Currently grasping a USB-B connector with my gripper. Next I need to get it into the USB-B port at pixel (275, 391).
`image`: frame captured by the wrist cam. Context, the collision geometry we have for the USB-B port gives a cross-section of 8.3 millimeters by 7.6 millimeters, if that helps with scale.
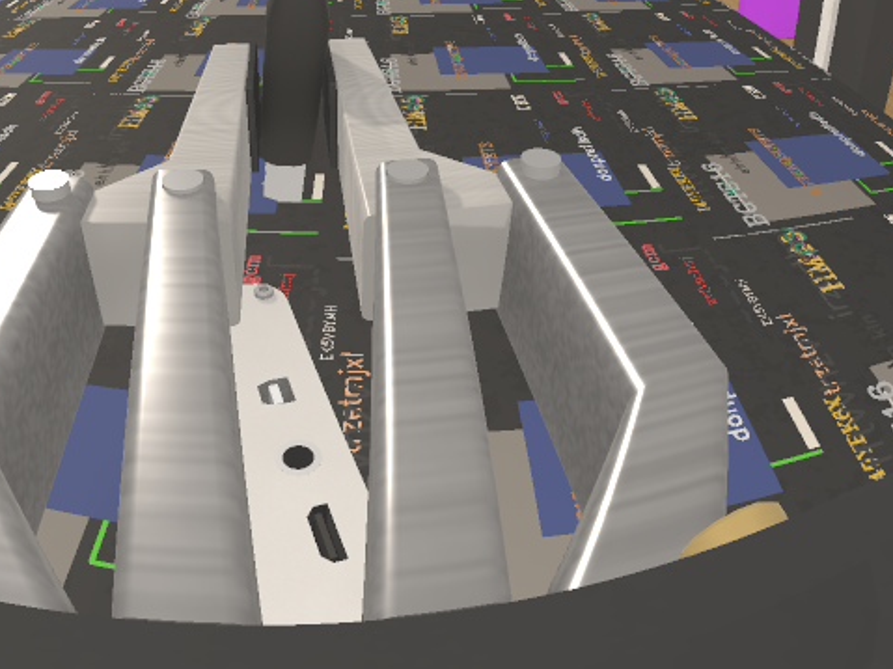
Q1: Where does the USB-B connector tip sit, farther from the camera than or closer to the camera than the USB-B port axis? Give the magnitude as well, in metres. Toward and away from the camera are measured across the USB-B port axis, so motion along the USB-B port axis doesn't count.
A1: 0.007 m farther

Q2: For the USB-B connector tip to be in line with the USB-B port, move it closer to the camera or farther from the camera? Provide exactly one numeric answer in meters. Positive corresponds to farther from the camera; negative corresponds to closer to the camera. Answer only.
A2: -0.007

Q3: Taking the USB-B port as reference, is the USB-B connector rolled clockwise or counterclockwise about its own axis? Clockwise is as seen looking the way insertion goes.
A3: clockwise

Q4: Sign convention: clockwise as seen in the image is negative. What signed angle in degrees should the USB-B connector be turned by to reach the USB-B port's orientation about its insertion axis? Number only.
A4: 13

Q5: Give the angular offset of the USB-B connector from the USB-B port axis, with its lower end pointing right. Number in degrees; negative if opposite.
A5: -5

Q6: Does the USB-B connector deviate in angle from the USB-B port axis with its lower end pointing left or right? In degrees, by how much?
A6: 5° left

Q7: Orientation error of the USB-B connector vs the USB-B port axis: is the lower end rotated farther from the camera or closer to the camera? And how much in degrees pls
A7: 19° farther

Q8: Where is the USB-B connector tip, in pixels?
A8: (282, 186)

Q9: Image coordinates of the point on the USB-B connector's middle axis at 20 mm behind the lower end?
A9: (288, 114)

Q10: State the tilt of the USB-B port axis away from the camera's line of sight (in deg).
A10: 42

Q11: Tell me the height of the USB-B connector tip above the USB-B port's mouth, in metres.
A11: 0.053

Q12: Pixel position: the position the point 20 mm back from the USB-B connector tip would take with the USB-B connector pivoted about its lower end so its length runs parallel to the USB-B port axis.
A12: (277, 95)

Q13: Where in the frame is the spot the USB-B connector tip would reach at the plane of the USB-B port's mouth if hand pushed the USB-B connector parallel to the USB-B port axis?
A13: (292, 371)
